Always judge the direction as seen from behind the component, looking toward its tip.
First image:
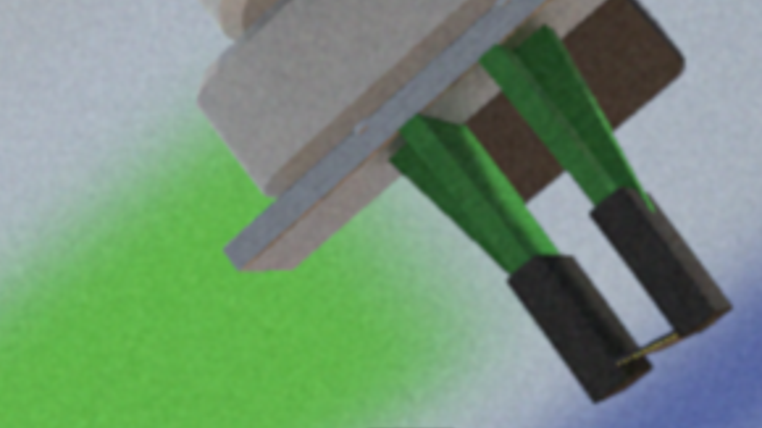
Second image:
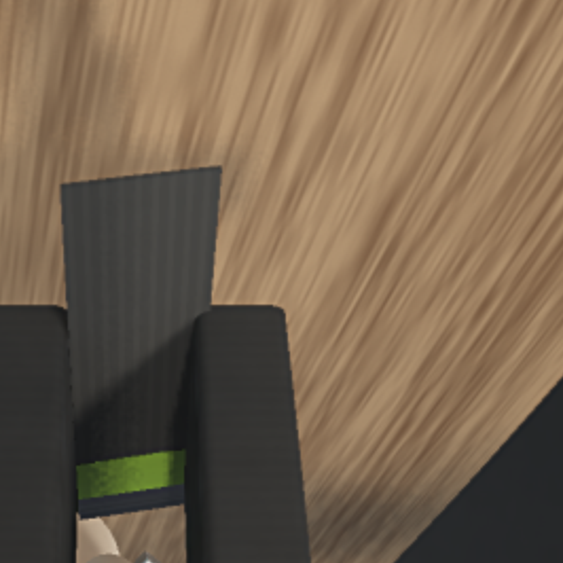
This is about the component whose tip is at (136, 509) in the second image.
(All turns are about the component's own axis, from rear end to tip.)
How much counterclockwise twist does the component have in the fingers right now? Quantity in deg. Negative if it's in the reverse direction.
+10
